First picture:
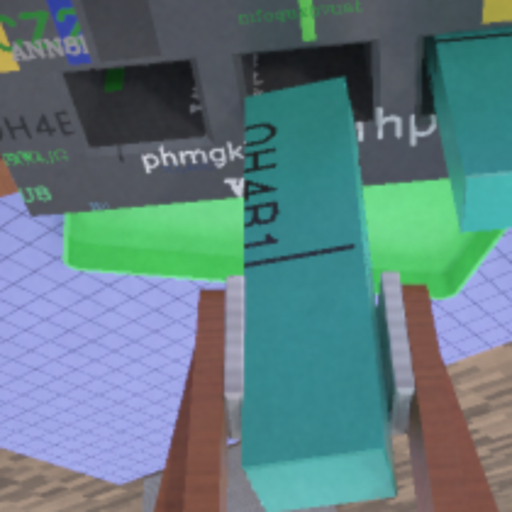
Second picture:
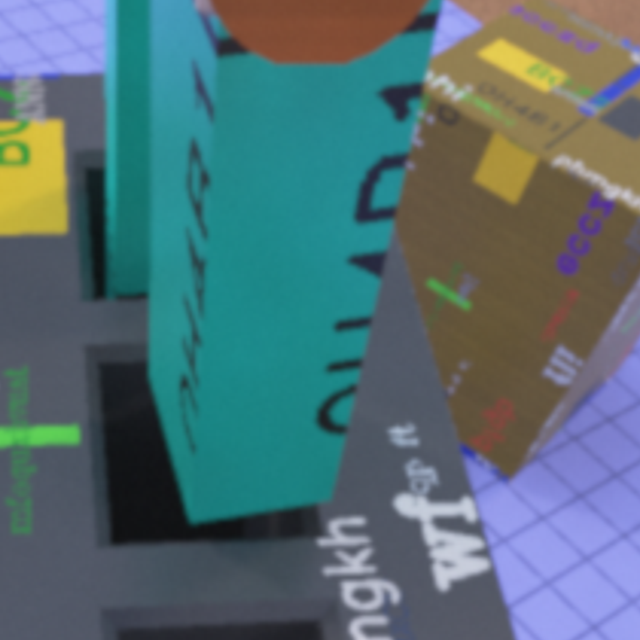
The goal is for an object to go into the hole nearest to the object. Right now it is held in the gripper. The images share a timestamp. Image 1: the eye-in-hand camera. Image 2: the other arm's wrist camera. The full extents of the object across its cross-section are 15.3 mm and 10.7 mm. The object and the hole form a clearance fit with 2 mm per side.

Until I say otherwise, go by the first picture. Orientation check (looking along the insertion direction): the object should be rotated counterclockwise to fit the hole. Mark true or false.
False
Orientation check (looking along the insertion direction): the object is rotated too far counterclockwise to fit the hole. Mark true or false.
True
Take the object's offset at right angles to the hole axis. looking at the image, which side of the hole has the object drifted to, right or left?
left
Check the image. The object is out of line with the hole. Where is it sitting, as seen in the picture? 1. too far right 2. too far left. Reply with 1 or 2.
2
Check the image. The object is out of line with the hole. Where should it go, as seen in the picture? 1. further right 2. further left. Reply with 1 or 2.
1
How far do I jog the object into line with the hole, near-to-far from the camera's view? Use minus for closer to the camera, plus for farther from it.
-3 mm
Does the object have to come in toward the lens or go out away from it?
in
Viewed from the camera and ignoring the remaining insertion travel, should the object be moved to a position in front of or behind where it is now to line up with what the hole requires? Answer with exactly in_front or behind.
in_front
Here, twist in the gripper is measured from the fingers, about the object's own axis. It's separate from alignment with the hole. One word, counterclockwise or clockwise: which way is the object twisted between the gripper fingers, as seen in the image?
counterclockwise
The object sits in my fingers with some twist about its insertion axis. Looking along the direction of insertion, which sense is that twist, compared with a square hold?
Counterclockwise
